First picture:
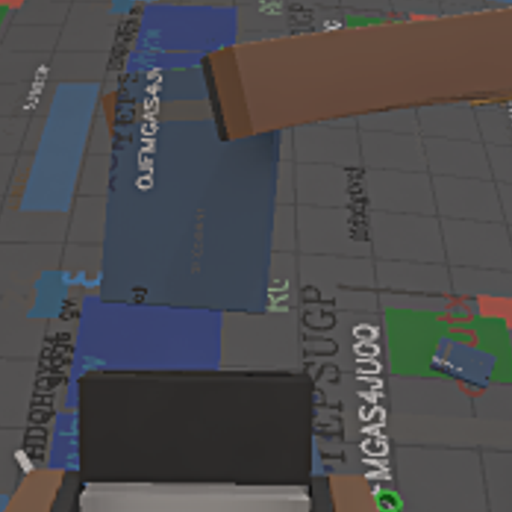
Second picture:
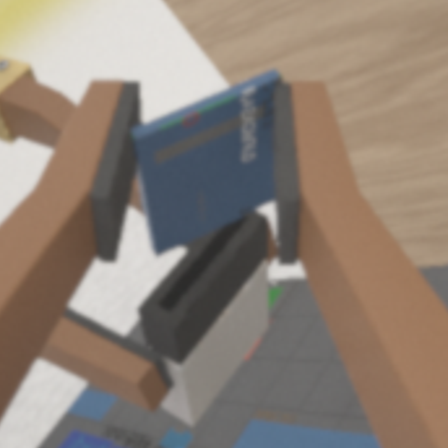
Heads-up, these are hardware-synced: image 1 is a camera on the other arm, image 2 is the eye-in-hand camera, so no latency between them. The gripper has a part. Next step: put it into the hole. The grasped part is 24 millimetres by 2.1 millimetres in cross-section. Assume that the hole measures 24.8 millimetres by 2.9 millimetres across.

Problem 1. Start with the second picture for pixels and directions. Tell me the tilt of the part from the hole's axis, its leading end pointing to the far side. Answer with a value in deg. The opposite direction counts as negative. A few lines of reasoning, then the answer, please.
Leading end at (215, 224)
30 mm back along its center line: (207, 111)
If it were straight, that would be at (205, 98)
The difference has a component of 11.9 px to the near side
At about 4.74 px/mm, that's 11.9 / 4.74 = 2.5 mm
Its rear end leans asin(2.5 / 30) = 5° that way, so its leading end points to the far side
Final answer: +5
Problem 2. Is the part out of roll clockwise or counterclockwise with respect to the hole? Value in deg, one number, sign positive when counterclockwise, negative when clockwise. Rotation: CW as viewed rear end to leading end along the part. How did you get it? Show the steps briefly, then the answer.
Across its leading end, its midline runs from (153, 253) to (274, 196)
Matched to the hole, that would run from (174, 274) to (253, 178)
So it's rolled about 27° clockwise
Final answer: -27
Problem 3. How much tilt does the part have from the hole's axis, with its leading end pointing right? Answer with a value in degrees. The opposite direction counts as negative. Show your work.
Leading end at (215, 224)
30 mm back along its center line: (207, 111)
If it were straight, that would be at (205, 98)
The difference has a component of 1.3 px right
At about 6.86 px/mm, that's 1.3 / 6.86 = 0.2 mm
Its rear end leans asin(0.2 / 30) = 0° that way
Final answer: 0
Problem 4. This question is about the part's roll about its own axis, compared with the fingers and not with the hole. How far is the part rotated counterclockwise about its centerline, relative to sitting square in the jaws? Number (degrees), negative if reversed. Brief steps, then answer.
Across its leading end, its midline runs from (153, 253) to (274, 196)
Square in the fingers, that would run from (146, 223) to (284, 224)
So it's rolled about 30° counterclockwise
Final answer: +30
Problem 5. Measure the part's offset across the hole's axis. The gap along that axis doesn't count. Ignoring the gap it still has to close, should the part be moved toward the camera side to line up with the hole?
Yes
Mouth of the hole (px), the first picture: (196, 373)
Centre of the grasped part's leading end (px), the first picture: (179, 307)
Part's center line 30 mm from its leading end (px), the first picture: (197, 82)
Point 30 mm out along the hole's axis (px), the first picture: (200, 142)
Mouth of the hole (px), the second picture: (204, 259)
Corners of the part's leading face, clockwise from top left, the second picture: (150, 249), (271, 192), (277, 200), (156, 258)
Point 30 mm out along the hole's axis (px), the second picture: (192, 145)
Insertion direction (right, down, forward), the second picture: [-0.01, 0.72, 0.70]
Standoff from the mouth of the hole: 8.5 mm
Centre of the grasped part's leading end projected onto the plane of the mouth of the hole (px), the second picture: (217, 253)
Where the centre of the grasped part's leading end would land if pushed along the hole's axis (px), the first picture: (178, 371)
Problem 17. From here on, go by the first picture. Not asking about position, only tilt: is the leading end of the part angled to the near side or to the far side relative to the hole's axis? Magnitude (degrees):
Near side, 3°
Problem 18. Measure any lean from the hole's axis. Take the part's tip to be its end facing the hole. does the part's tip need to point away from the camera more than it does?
yes
